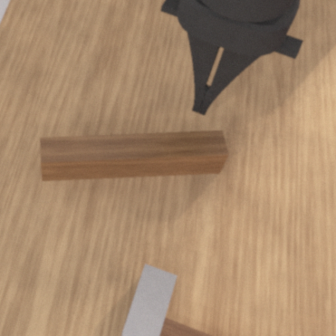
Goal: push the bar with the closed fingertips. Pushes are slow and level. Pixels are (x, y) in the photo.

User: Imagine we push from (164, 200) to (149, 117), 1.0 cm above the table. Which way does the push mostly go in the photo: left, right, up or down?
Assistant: up

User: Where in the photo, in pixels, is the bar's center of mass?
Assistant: (131, 155)

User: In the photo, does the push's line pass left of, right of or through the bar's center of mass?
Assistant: Right of it

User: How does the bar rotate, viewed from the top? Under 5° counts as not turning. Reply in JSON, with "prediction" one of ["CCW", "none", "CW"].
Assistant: {"prediction": "CCW"}
